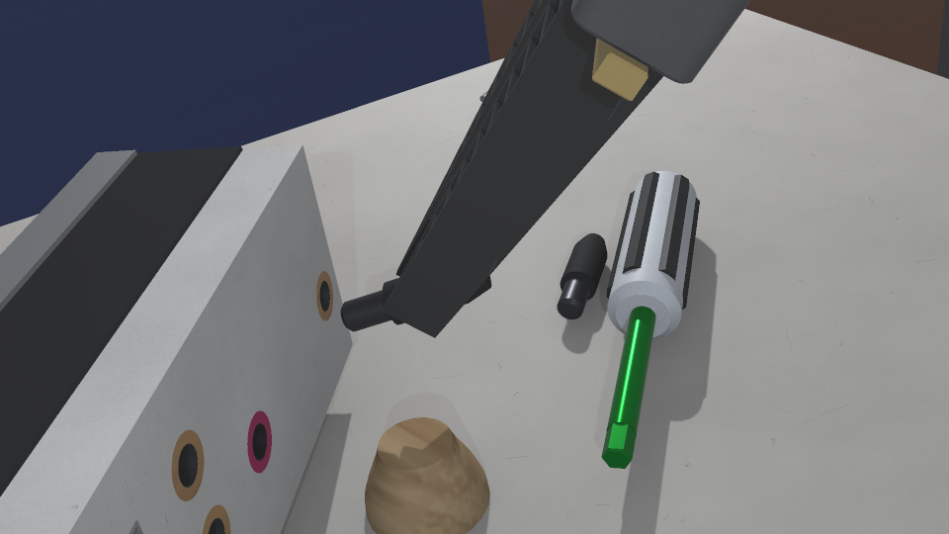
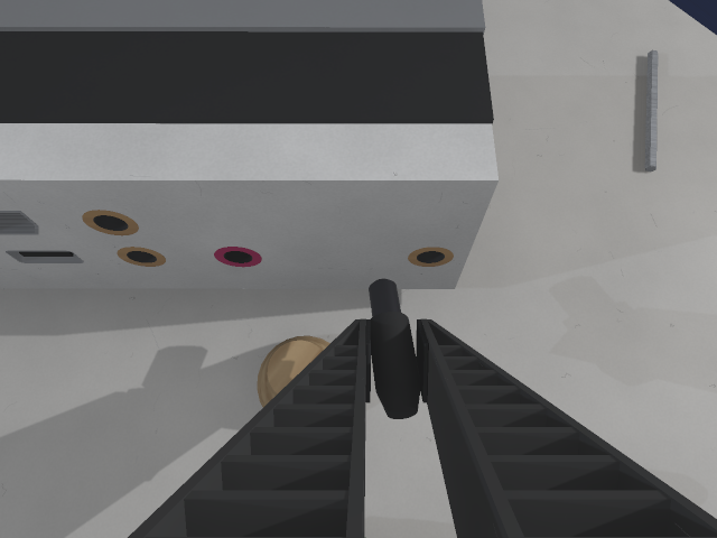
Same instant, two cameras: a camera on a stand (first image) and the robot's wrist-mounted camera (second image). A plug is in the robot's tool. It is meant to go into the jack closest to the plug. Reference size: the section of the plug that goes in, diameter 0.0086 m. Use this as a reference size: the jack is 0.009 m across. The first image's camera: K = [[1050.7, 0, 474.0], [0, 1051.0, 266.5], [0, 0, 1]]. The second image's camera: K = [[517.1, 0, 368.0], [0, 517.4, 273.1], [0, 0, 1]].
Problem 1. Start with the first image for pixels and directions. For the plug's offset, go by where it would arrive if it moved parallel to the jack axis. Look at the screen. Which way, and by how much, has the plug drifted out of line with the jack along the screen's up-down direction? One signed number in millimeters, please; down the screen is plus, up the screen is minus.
+6.4 mm
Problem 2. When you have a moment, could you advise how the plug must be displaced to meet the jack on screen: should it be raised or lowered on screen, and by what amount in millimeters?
Raised, 6.4 mm
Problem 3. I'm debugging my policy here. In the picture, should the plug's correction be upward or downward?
Upward
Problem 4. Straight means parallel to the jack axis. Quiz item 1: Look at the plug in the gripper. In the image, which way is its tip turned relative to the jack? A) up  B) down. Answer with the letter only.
B
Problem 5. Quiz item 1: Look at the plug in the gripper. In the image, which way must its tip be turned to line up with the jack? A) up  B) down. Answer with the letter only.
A
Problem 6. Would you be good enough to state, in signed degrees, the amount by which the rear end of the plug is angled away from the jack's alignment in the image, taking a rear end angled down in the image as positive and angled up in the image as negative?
-15°
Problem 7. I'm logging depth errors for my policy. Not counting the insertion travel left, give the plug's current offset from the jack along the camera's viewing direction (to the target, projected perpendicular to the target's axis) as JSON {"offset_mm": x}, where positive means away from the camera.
{"offset_mm": -14.8}
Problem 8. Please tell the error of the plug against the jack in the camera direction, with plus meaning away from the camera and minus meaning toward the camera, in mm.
-14.8 mm
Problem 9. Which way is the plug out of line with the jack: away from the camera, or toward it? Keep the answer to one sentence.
It is out of line toward the camera.
